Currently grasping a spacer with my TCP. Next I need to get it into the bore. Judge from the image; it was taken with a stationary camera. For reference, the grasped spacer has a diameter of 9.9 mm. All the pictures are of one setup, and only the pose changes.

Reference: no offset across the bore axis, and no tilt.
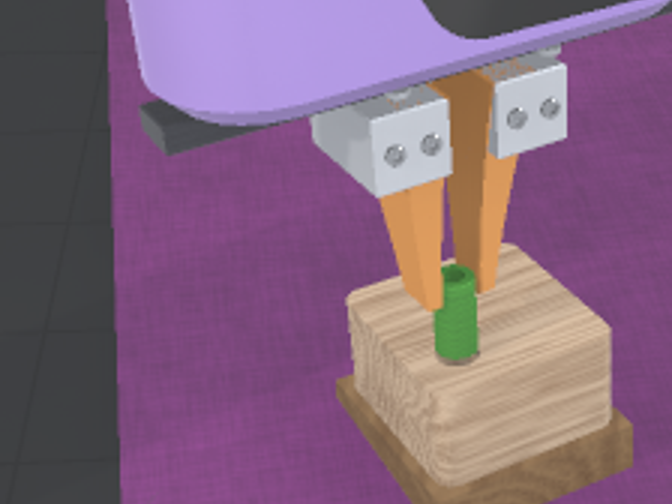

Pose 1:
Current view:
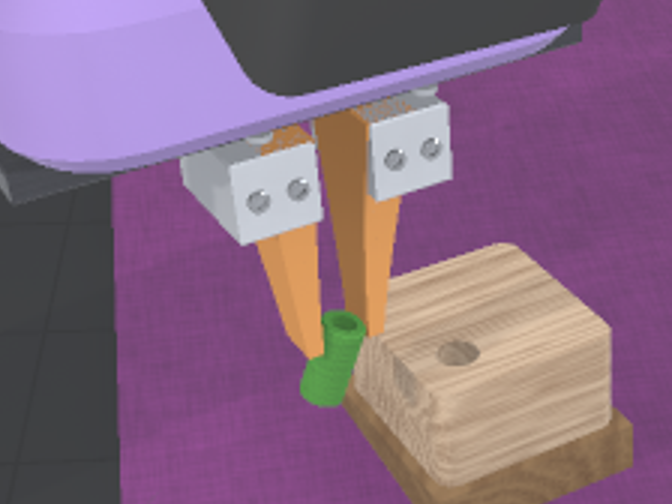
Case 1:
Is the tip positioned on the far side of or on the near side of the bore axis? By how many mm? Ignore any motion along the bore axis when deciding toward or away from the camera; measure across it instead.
Near side, 12 mm
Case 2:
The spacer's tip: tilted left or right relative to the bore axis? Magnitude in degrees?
Left, 20°
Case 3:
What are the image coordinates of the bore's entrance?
(457, 353)

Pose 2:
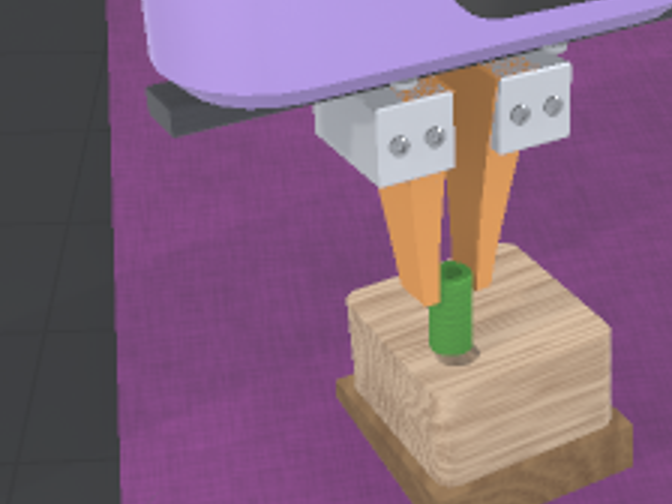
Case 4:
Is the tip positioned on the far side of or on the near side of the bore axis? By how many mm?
Far side, 1 mm
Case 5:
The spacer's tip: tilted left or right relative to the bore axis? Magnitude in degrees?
Left, 2°
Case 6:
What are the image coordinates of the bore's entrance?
(457, 353)

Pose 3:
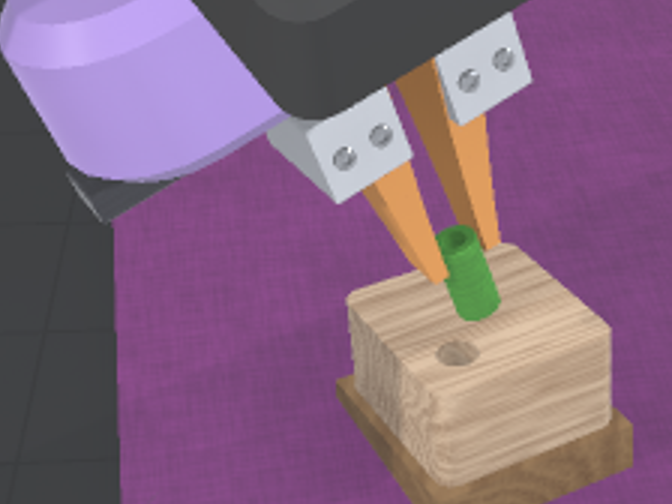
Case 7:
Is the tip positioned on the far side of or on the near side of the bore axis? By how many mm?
Near side, 8 mm
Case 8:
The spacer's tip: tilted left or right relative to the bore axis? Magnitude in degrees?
Right, 14°
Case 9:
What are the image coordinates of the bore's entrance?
(457, 353)

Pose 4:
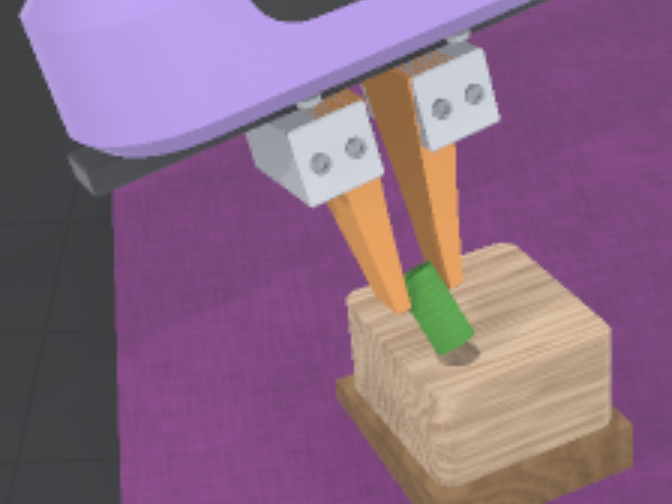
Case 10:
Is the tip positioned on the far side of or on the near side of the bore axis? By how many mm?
0 mm
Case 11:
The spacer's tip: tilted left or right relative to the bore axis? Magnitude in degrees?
Right, 28°
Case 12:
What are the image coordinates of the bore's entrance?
(457, 353)

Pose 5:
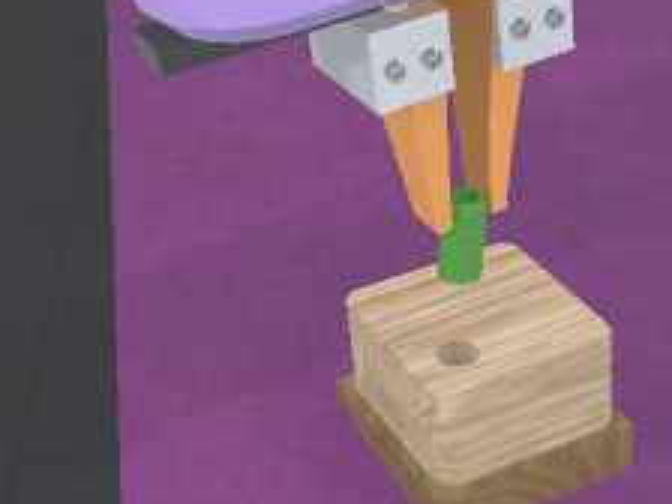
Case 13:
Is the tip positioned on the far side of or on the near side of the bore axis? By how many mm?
Far side, 4 mm
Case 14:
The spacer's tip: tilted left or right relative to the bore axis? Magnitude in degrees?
Left, 6°
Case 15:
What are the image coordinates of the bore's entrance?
(457, 353)

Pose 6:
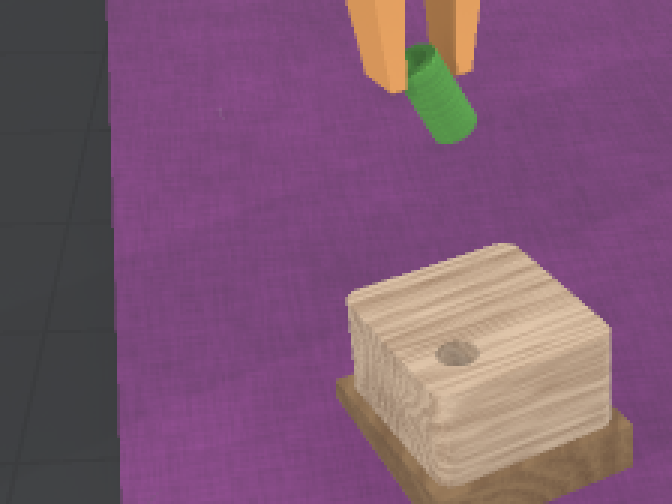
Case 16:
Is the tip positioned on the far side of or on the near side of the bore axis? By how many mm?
Near side, 1 mm
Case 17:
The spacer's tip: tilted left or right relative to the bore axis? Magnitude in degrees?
Right, 23°
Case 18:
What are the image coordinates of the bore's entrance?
(457, 353)

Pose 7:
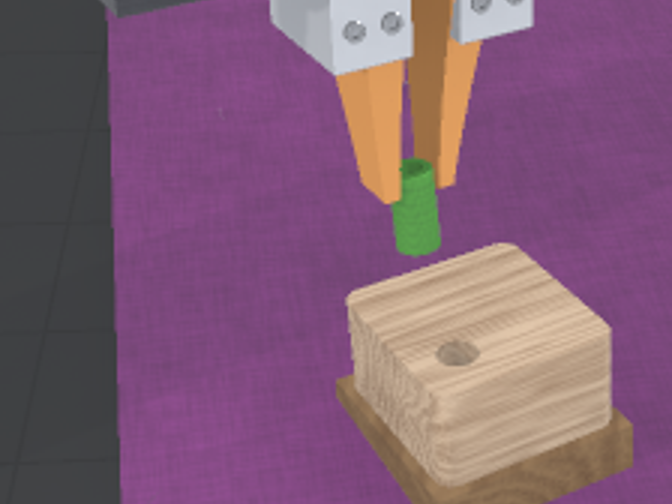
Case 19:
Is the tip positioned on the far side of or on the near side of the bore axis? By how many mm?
Far side, 8 mm
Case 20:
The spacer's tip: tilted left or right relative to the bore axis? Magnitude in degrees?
Right, 2°
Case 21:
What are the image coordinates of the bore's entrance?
(457, 353)
